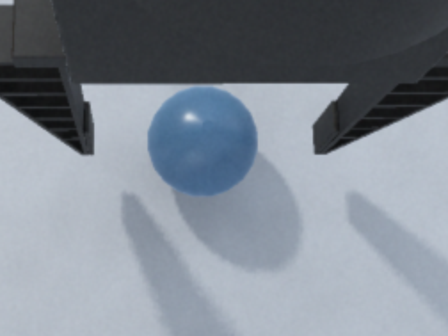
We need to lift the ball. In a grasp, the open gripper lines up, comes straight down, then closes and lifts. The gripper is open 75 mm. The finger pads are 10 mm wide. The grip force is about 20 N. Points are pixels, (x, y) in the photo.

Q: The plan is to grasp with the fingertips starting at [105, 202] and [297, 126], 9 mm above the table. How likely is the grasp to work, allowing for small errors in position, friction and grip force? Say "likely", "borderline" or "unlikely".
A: likely
